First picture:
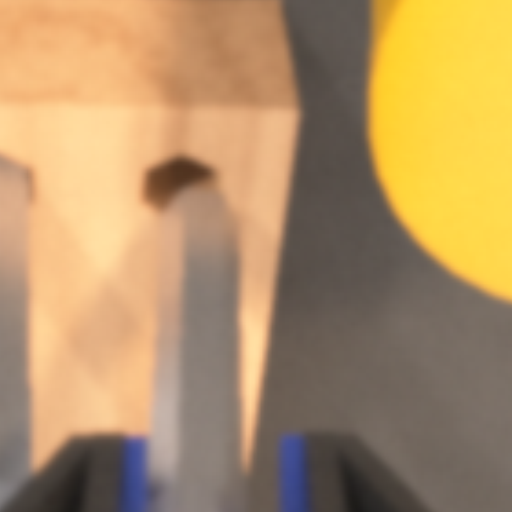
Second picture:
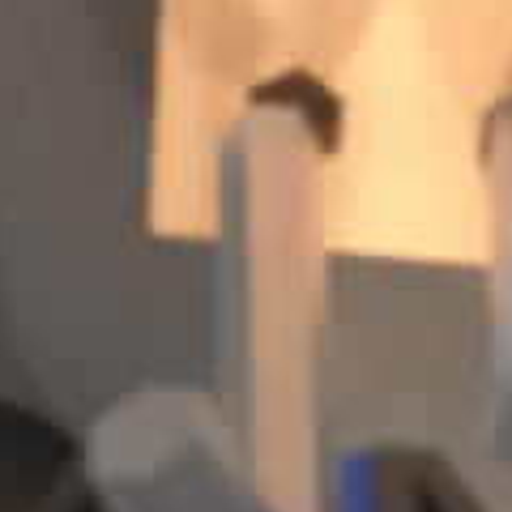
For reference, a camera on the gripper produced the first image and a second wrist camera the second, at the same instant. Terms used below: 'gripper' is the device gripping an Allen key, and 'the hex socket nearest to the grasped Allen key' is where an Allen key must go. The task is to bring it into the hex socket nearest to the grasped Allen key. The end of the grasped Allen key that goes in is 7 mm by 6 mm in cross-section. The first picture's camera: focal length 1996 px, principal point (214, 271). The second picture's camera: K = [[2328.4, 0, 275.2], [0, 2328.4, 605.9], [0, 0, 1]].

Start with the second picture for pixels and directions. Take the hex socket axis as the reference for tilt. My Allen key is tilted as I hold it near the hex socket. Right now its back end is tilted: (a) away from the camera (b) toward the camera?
a
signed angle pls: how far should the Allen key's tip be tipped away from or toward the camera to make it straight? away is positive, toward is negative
+13°
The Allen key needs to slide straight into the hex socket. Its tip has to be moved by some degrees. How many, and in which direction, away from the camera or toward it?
13 degrees, away from the camera.
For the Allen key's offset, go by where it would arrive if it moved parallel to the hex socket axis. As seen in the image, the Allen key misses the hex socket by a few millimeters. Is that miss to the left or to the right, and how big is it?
To the left, 1.5 mm
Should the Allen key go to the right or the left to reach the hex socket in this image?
The right
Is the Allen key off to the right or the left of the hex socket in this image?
The left
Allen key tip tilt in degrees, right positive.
-7
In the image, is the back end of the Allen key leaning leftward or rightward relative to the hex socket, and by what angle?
Rightward, 7°
